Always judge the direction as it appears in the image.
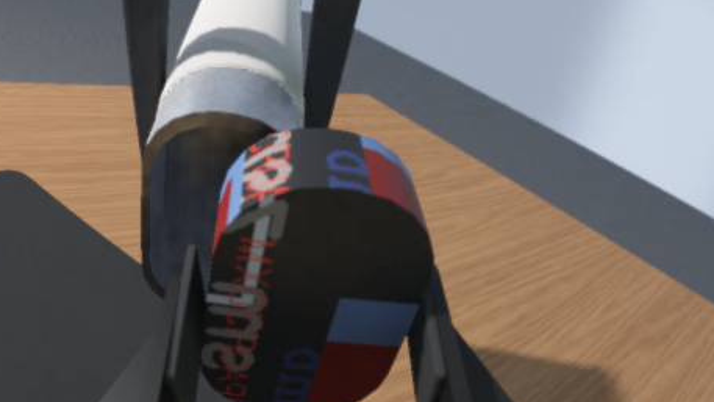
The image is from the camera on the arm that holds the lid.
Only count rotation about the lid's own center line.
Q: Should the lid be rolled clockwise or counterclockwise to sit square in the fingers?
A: counterclockwise

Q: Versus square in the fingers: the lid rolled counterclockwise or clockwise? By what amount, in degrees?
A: clockwise, 11°
